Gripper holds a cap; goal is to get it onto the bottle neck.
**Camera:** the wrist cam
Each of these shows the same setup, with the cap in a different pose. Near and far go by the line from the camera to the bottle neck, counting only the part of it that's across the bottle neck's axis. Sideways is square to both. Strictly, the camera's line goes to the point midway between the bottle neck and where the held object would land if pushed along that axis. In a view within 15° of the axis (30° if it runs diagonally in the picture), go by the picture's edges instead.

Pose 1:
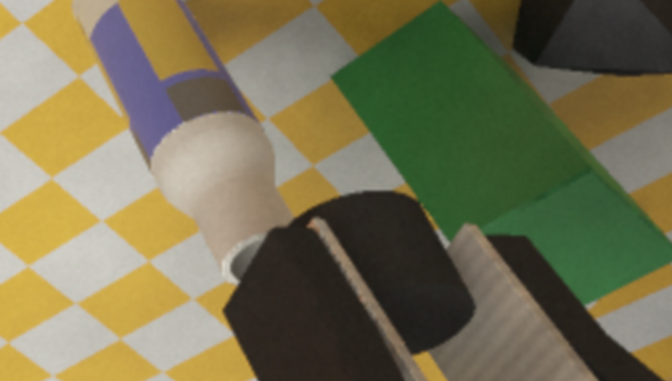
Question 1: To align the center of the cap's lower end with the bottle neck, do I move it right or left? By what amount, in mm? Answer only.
Left, 10 mm
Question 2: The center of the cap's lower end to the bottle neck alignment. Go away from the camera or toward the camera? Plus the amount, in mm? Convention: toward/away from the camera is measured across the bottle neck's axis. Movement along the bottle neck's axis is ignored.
Away, 11 mm
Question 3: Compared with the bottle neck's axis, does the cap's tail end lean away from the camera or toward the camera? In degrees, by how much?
Away, 5°
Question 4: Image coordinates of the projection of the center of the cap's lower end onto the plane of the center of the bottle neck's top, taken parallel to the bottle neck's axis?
[312, 180]

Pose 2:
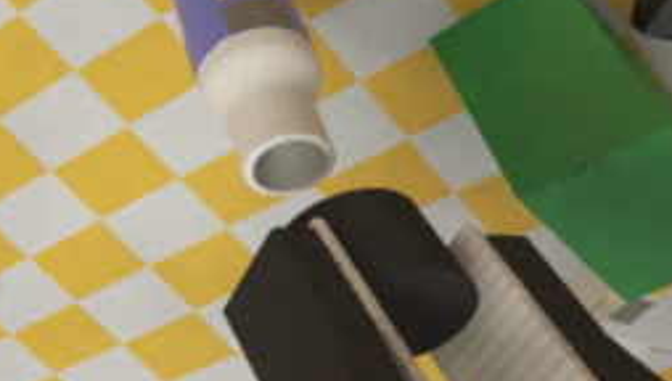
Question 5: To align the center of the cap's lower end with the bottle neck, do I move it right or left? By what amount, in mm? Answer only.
Left, 3 mm
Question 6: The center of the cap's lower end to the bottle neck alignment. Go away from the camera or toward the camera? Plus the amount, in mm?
Away, 4 mm
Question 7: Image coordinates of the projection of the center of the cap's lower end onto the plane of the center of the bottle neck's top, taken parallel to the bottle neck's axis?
[305, 138]

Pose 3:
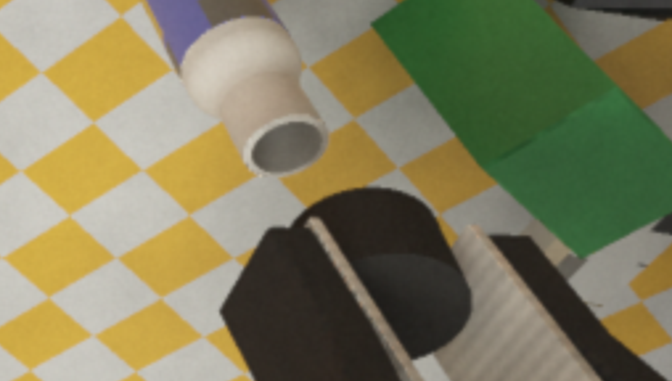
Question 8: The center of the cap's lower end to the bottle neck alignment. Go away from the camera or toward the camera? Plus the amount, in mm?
Away, 6 mm
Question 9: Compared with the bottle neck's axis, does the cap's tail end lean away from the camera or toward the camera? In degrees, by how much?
Toward, 11°
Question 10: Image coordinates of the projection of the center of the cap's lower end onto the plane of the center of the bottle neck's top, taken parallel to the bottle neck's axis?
[282, 114]

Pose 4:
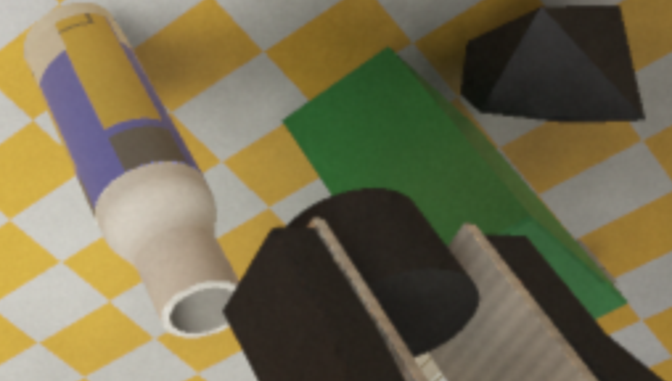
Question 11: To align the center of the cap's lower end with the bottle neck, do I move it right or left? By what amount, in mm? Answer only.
Left, 19 mm
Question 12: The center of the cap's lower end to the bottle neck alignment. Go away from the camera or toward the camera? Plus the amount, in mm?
Away, 10 mm
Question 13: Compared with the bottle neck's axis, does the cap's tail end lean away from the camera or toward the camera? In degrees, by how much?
0°
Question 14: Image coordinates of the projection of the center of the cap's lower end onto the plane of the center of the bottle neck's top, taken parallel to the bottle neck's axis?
[324, 207]

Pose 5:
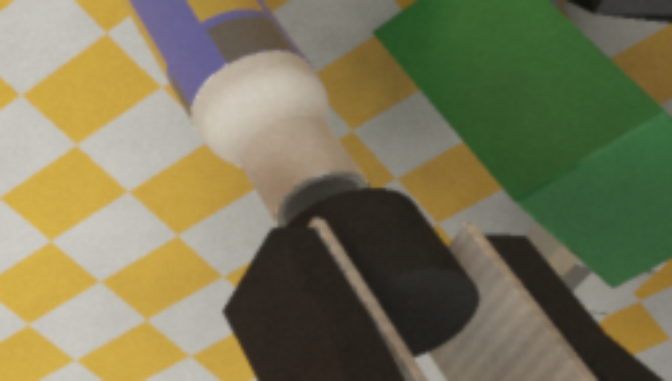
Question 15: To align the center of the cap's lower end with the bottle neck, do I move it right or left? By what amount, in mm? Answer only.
0 mm
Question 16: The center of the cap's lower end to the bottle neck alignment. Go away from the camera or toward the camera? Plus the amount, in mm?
0 mm
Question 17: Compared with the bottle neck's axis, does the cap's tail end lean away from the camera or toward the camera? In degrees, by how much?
0°
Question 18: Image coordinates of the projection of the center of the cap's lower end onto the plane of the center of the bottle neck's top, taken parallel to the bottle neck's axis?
[322, 205]

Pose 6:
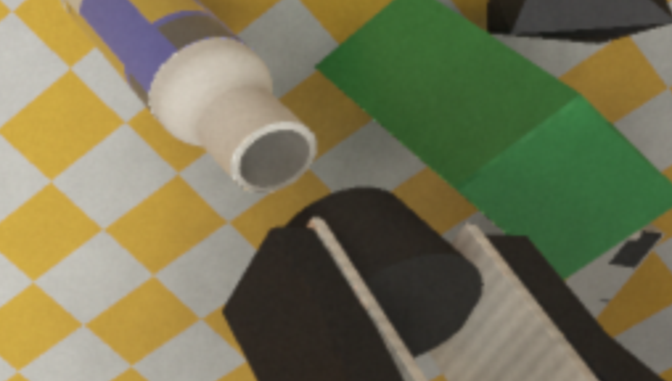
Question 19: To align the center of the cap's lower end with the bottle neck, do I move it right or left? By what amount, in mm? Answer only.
Right, 1 mm
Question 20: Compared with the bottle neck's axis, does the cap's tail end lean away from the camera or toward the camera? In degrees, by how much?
Away, 4°
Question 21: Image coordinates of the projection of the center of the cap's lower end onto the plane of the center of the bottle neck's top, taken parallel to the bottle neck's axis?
[260, 160]

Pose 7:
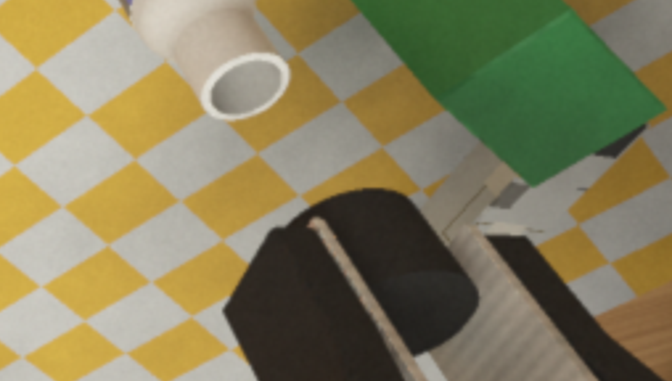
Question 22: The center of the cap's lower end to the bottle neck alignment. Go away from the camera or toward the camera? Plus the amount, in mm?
Toward, 6 mm
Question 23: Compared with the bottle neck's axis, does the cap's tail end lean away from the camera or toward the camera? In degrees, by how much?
Away, 1°
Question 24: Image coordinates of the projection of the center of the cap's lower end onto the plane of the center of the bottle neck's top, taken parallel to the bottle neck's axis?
[260, 111]

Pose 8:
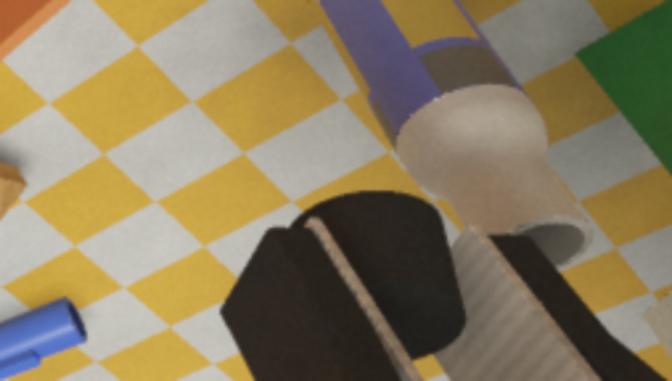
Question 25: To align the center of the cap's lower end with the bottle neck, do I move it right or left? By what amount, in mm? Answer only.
Right, 16 mm
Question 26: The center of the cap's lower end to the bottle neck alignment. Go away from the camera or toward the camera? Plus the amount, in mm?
Away, 19 mm
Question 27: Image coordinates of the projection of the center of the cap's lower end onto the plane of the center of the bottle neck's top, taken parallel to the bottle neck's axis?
[354, 218]
